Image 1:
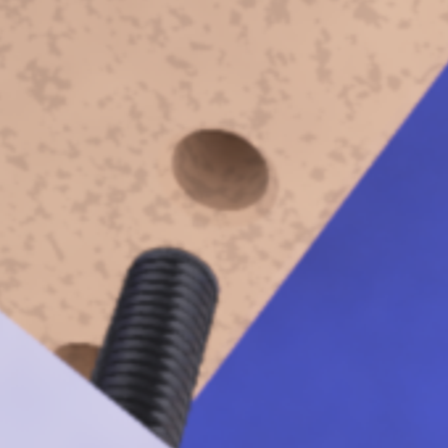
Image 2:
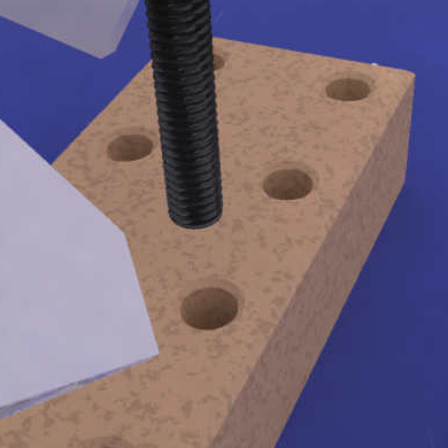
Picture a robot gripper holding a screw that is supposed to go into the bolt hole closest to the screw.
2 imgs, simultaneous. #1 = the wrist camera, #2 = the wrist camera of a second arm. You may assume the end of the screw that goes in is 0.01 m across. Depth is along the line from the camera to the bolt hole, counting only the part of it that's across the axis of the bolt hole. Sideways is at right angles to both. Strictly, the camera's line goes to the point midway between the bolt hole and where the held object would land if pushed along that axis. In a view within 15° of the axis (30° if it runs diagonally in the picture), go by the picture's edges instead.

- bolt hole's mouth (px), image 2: [208, 303]
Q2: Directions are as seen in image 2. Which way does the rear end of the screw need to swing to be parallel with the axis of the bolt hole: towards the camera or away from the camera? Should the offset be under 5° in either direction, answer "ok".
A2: ok
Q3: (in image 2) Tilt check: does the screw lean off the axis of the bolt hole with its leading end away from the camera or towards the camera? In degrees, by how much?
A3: towards, 2°
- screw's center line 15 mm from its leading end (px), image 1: [144, 380]
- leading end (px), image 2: [196, 213]
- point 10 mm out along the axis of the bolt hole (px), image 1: [200, 233]
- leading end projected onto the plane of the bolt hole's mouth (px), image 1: [213, 161]
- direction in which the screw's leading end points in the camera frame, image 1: [0.08, -0.74, 0.67]
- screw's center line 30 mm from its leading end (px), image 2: [182, 61]
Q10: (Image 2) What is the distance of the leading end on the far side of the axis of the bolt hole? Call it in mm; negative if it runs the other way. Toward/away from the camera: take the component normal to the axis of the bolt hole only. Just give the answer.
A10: 2.3
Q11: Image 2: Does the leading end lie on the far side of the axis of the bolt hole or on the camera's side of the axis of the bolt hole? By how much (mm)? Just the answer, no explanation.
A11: far side, 2.3 mm
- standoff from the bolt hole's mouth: 21.0 mm
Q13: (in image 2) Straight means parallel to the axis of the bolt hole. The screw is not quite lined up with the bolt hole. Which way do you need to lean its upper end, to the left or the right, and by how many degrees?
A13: To the left, 2°
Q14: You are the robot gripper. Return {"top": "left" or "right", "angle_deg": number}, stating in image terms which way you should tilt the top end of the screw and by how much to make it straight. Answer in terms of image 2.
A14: {"top": "left", "angle_deg": 2}
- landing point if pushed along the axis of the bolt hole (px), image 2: [206, 295]
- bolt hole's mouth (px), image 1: [217, 178]
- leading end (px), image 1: [174, 282]
